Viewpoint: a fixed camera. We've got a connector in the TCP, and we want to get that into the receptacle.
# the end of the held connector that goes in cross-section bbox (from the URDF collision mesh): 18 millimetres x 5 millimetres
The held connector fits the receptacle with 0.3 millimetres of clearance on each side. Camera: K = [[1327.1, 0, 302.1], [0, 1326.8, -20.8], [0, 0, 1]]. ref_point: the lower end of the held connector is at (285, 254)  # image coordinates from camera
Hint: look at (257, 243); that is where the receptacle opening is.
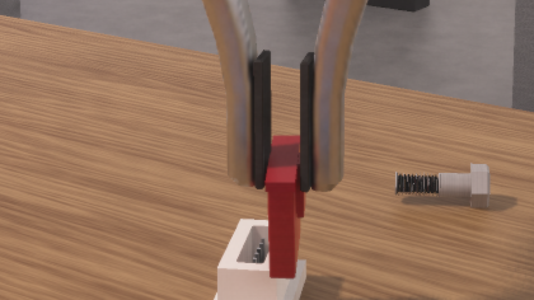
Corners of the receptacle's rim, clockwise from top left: (252, 225), (278, 226), (263, 263), (235, 262)
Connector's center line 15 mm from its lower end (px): (284, 186)
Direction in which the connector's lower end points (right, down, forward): [0.01, 0.94, 0.34]
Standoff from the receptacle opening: 1 mm
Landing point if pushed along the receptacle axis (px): (285, 260)
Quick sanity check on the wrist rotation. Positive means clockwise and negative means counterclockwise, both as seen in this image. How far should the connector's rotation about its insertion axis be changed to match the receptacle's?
5°
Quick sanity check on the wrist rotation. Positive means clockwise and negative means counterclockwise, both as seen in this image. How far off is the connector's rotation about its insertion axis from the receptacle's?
-5°
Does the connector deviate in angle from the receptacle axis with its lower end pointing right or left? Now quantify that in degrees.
Right, 1°
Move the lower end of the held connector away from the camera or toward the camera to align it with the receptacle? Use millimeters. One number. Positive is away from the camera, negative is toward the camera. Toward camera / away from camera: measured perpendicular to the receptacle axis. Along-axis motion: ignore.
8
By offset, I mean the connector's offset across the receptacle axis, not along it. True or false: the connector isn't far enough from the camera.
True
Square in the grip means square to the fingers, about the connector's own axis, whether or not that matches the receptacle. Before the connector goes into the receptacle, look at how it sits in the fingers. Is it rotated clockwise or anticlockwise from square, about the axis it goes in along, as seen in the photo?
It's rotated anticlockwise from square.
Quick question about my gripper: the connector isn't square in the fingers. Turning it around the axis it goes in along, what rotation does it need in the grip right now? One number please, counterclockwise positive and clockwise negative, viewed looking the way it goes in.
-7°
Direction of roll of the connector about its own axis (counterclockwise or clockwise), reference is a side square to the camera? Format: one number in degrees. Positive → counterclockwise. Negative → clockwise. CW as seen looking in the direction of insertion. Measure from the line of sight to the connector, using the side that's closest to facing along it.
-4
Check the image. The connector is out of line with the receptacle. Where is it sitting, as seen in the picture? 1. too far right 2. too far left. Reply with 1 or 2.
1
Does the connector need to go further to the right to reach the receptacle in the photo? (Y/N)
N
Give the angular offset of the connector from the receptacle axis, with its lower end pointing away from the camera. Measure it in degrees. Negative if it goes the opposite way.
7
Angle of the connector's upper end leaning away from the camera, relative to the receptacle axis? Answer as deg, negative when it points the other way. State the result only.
-7
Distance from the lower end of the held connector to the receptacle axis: 10 mm
